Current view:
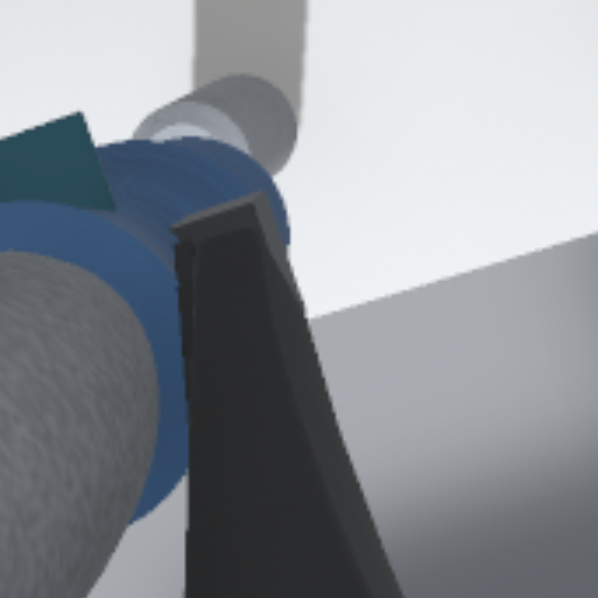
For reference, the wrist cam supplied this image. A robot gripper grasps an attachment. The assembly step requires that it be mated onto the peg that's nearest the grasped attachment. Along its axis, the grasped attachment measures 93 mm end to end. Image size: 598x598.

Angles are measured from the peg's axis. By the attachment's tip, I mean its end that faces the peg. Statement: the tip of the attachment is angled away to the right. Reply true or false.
false
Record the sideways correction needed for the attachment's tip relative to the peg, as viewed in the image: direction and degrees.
Right, 2°
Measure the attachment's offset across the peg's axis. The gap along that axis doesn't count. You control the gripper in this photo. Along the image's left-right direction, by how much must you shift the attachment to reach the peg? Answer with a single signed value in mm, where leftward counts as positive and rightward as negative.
+5.0 mm
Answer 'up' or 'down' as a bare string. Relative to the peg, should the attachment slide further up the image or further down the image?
up
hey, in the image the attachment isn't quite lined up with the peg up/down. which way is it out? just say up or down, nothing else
down
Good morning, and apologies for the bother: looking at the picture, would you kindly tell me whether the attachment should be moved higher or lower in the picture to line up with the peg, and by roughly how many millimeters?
Higher, by 2.8 mm
